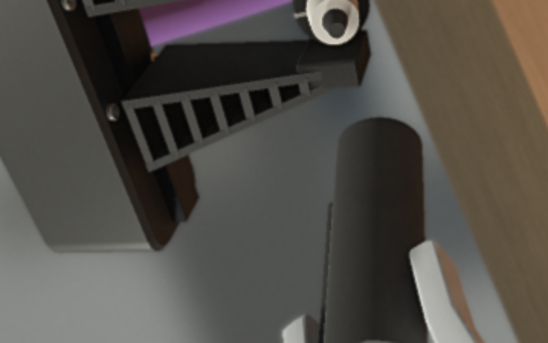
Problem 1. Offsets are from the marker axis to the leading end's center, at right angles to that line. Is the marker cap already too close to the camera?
No
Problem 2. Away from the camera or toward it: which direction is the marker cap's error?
Away from the camera.
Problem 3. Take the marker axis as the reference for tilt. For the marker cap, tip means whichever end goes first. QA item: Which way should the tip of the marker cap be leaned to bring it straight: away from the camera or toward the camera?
The tip should be leaned 12° away from the camera.
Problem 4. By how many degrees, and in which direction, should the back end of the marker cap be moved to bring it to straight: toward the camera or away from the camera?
12°, toward the camera
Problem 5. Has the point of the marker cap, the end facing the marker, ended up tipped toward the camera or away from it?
Toward the camera
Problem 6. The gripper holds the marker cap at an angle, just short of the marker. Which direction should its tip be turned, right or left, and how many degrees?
Left, 10 degrees
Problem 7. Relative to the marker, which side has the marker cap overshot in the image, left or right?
Right
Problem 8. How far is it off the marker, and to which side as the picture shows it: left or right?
3.4 mm to the right
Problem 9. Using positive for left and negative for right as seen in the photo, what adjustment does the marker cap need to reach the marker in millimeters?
+3.4 mm
